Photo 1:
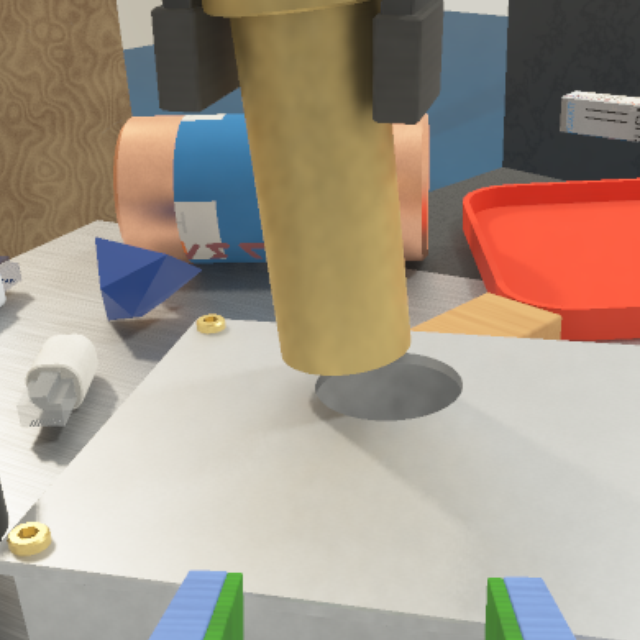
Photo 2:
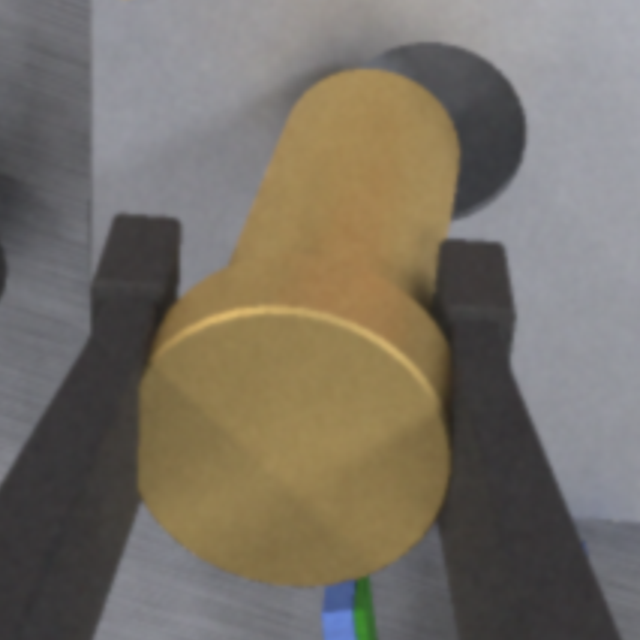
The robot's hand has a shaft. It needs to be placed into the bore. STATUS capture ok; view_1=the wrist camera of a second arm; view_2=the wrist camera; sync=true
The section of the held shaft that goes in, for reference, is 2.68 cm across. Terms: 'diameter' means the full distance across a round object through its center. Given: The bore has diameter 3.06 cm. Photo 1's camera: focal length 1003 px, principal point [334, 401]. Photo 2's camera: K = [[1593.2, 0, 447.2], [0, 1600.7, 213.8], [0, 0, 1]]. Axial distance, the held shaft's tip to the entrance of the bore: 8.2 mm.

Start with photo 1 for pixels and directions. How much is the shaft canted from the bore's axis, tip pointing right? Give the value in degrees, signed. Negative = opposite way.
4
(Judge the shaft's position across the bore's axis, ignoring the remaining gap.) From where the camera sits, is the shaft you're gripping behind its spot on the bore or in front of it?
Behind
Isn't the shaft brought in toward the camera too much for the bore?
No
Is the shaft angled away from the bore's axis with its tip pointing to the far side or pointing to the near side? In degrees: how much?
1° to the near side
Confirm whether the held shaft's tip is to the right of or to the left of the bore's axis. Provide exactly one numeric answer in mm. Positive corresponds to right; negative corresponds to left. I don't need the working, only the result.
-8.5
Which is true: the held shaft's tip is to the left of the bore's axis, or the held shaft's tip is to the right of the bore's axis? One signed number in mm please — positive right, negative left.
-8.5
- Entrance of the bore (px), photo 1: [388, 384]
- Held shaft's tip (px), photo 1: [346, 346]
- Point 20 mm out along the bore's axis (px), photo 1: [386, 294]
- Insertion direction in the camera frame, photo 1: [0.04, 0.88, 0.48]
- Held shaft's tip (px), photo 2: [370, 153]
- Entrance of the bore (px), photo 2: [428, 135]
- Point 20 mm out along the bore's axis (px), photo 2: [427, 190]
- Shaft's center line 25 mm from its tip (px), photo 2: [350, 226]
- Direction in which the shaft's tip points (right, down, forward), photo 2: [0.07, -0.44, 0.90]
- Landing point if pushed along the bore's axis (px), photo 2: [372, 131]
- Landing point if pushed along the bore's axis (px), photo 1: [347, 381]
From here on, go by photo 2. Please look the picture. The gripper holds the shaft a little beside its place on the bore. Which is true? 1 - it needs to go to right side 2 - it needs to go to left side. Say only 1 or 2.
1
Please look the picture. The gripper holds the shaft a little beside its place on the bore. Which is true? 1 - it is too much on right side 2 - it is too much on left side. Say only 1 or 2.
2
